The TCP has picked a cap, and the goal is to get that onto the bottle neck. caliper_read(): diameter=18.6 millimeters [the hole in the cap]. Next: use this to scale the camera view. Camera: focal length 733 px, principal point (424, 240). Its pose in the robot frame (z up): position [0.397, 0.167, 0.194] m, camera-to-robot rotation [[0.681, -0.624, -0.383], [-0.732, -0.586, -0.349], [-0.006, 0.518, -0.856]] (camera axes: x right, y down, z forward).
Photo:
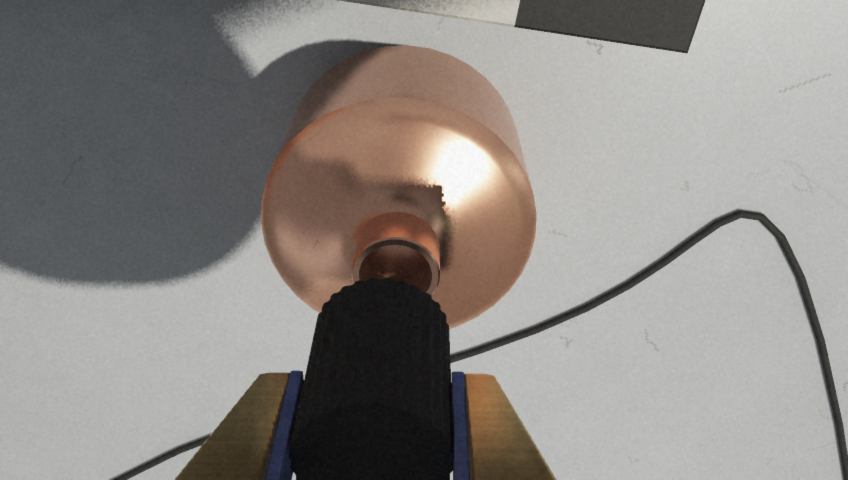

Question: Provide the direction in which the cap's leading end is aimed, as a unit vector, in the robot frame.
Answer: [0.01, 0.01, -1.00]
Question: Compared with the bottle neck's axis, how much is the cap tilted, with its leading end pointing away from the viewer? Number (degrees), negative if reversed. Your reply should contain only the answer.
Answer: -0.8
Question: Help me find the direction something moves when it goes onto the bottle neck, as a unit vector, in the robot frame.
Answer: [0.00, 0.00, -1.00]
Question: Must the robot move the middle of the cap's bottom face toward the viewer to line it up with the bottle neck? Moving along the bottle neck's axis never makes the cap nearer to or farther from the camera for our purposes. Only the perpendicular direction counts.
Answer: No
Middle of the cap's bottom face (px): (382, 332)
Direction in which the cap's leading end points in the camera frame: [0.01, -0.53, 0.85]
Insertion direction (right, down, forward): [0.01, -0.52, 0.86]
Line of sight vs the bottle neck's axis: 34.1°
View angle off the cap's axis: 39.3°
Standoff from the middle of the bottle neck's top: 19.6 mm
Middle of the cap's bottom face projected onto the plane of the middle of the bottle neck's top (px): (388, 270)
